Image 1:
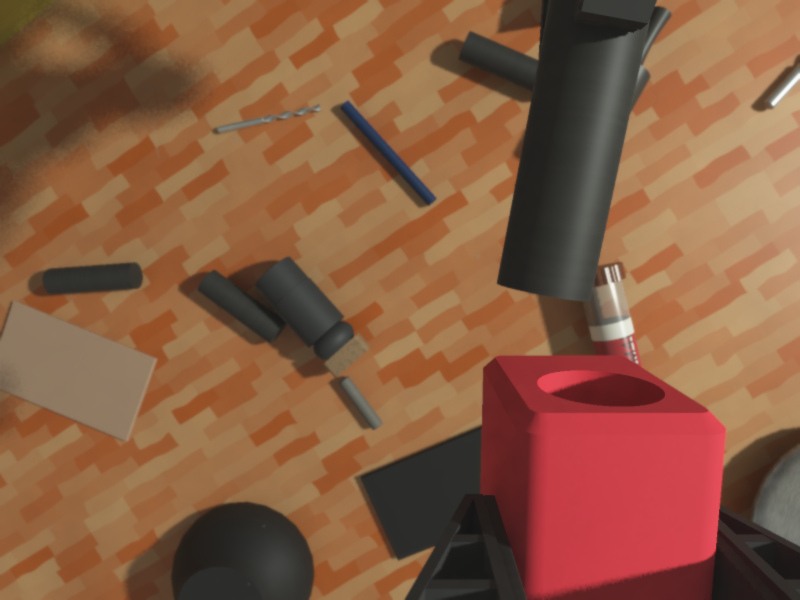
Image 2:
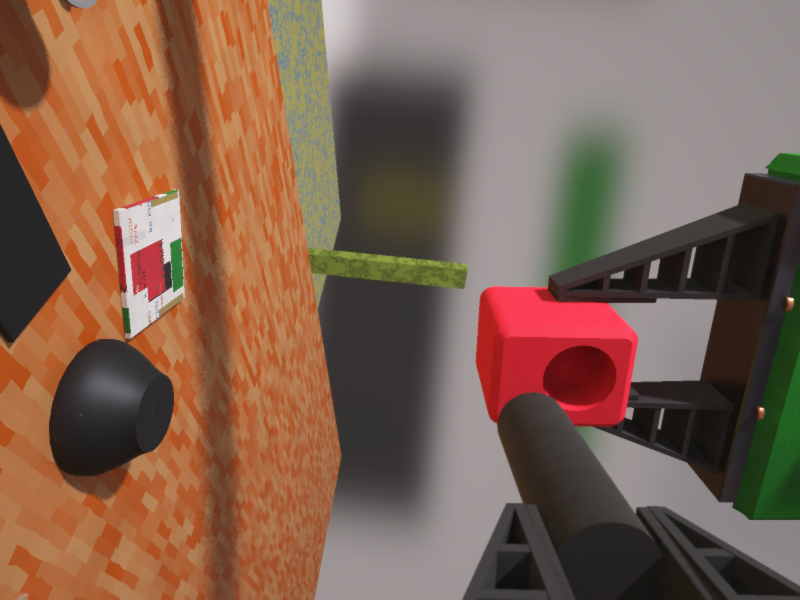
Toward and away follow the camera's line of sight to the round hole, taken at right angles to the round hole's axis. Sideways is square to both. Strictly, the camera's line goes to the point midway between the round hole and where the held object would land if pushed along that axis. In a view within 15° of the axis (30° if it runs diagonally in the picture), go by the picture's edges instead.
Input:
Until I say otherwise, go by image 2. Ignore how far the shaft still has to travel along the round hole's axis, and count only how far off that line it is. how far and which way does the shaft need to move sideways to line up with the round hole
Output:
15.4 mm right
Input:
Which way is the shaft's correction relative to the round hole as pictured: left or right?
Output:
Right
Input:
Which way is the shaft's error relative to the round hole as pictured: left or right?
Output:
Left
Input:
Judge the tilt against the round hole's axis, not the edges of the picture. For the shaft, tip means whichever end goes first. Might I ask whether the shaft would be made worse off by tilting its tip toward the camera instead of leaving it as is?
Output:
No
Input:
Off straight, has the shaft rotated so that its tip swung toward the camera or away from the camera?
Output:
Away from the camera
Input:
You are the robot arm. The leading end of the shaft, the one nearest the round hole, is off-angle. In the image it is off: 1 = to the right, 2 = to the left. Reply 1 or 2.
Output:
2
